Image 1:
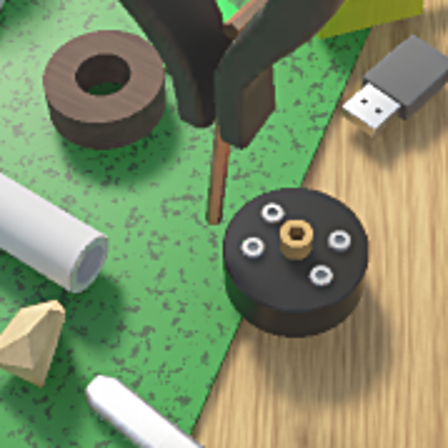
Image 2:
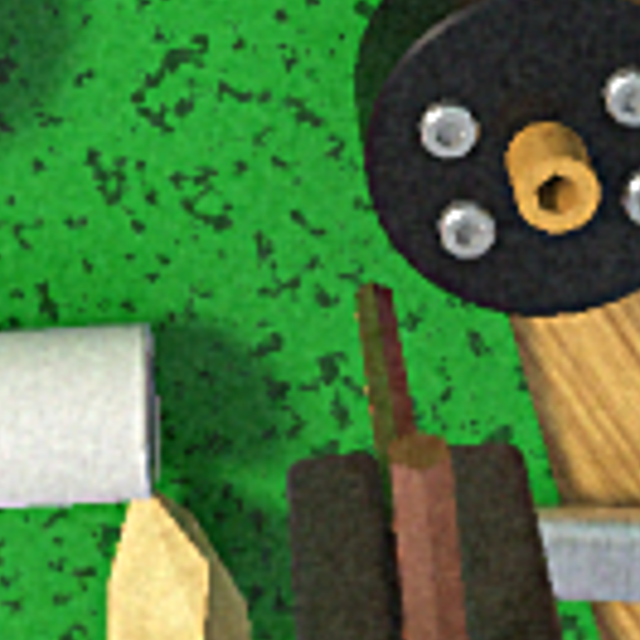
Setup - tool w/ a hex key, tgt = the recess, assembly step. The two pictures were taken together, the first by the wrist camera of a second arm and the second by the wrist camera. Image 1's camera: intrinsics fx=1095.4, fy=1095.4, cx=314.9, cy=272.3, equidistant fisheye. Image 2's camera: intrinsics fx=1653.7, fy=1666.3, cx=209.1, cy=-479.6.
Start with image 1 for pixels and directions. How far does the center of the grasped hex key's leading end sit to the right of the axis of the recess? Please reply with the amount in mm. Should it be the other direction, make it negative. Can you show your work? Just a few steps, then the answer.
Tip at [213, 220], recess at [296, 233]
Gap along the axis ≈ 1.7 mm
Pushed straight in, it lands at [213, 224]
Its miss has a component of 83.1 px left
Scale that way ≈ 4.04 px/mm
Offset = 83.1 / 4.04 = 20.6 mm
Answer: -20.6
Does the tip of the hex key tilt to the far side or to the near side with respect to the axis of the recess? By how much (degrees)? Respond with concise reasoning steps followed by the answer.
Tip at [213, 220]
50 mm back along its center line: [231, 64]
If it were straight, that would be at [207, 90]
The difference has a component of 28.8 px to the far side
At about 3.58 px/mm, that's 28.8 / 3.58 = 8.0 mm
Its back end leans asin(8.0 / 50) = 9° that way, so its tip points to the near side
Answer: 9° to the near side
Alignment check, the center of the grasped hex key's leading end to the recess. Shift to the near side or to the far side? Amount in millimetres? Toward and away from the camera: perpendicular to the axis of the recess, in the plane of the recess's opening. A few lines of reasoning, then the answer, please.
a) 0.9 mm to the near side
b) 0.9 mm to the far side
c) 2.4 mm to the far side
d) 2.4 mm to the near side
Image 1: tip at [213, 220], recess at [296, 233]
Image 2: tip at [373, 300], recess at [558, 195]
Let g be the gap along the axis, d the offset away from image 1's camera, and s the offset to the right in image 1
s ≈ -20.5 mm
In image 1 it looks 1.7 mm out along the axis: 0.54 g + 0.84 d + 0.06 s = 1.7
In image 2 it looks 4.2 mm out along the axis: 0.59 g - 0.77 d - 0.25 s = 4.2
Solving: g = 1.6 mm, d = 2.4 mm
Answer: d
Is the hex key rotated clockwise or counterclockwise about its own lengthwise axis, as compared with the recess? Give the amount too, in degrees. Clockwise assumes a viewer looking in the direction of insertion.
Hard to tell from this view: somewhere between 16° clockwise and 14° counterclockwise. I'd look again from closer, or from another side.
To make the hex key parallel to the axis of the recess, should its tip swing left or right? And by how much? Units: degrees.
6° right
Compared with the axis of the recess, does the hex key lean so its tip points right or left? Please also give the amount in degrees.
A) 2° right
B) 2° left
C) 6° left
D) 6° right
C
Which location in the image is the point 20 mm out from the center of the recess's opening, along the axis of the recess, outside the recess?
[299, 186]
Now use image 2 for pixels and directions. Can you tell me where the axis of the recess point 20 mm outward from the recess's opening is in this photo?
[605, 338]
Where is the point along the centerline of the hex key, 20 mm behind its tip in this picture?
[391, 416]
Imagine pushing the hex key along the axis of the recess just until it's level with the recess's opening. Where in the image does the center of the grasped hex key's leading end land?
[372, 288]
